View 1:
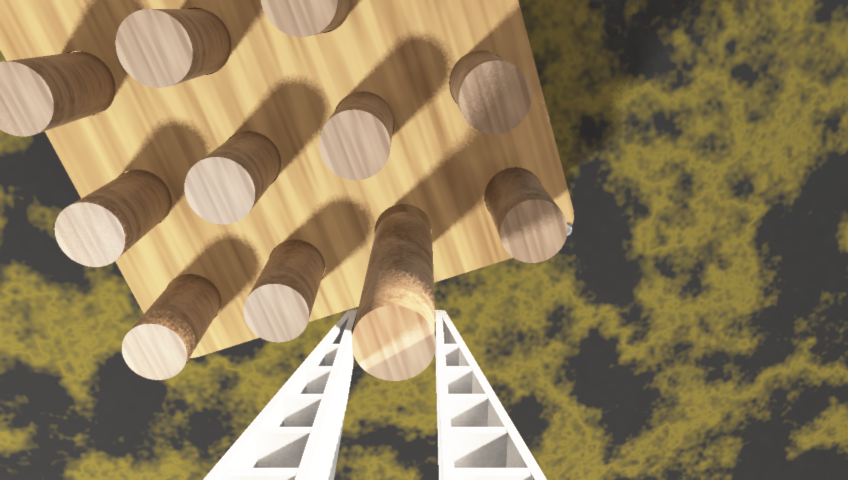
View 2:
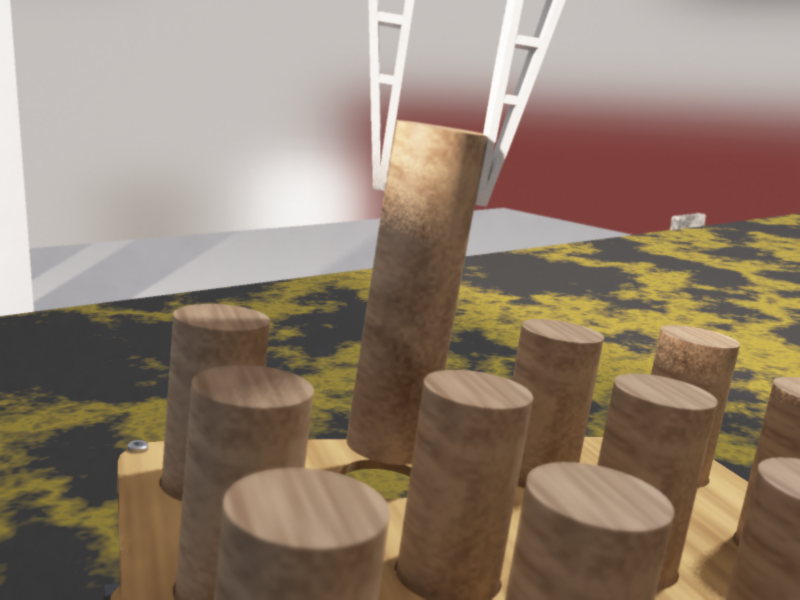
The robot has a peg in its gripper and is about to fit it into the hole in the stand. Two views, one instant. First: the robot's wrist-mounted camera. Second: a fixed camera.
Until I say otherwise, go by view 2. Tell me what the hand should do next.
It's lined up and straight, so guide it straight in.
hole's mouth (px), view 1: x=403, y=231
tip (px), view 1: x=403, y=239
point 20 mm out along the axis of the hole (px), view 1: x=403, y=247
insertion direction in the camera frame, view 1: [-0.02, -0.34, 0.94]
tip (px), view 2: x=388, y=445
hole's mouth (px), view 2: x=383, y=478
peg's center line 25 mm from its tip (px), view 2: x=402, y=363
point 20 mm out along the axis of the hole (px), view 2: x=392, y=413
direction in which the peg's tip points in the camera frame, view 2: [-0.16, 0.96, 0.24]
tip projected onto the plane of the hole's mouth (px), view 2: x=383, y=477
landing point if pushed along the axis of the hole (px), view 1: x=403, y=231
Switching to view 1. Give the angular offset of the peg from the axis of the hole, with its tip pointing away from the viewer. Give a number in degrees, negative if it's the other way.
1
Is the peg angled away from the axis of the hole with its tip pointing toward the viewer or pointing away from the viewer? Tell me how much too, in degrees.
1° away
